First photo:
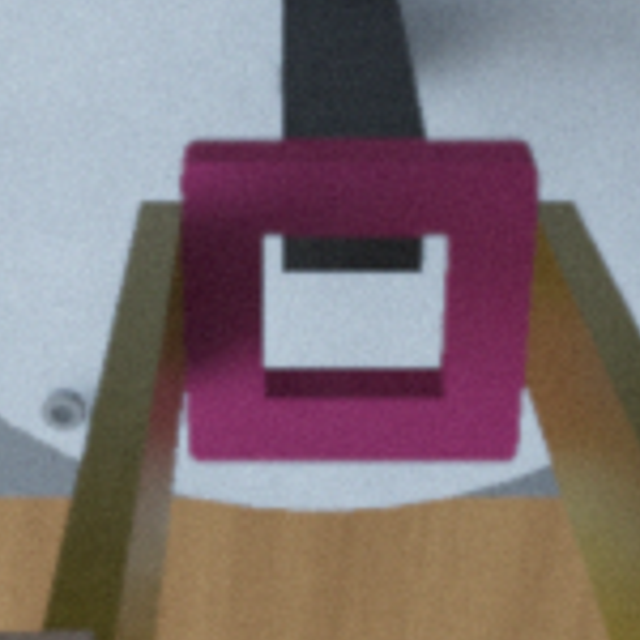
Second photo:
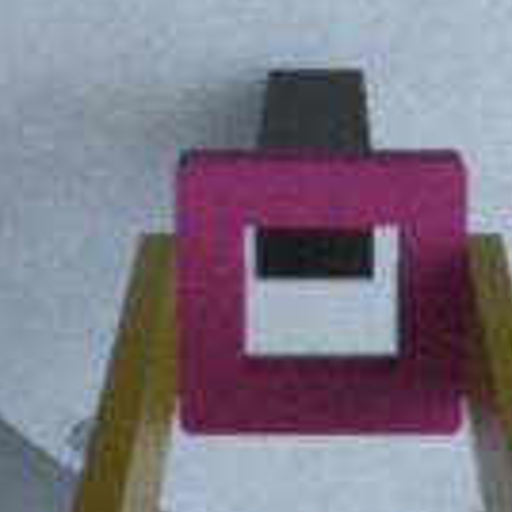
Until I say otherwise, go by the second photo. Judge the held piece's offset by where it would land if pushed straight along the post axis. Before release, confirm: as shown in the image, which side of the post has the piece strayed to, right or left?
Right
